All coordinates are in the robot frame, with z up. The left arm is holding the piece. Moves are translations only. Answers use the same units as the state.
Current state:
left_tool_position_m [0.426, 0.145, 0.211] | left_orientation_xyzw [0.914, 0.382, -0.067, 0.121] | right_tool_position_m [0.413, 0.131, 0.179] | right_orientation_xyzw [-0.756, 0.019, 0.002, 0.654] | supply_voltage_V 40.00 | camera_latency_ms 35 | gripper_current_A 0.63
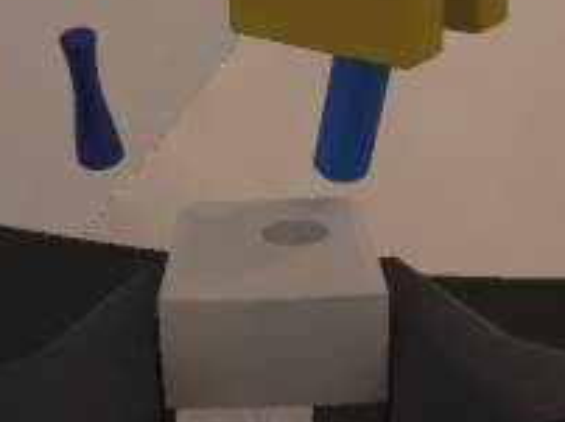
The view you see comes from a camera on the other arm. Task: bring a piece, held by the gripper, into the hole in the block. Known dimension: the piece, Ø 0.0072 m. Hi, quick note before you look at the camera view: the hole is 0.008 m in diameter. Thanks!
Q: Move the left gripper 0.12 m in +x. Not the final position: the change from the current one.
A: [0.120, 0.000, 0.000]
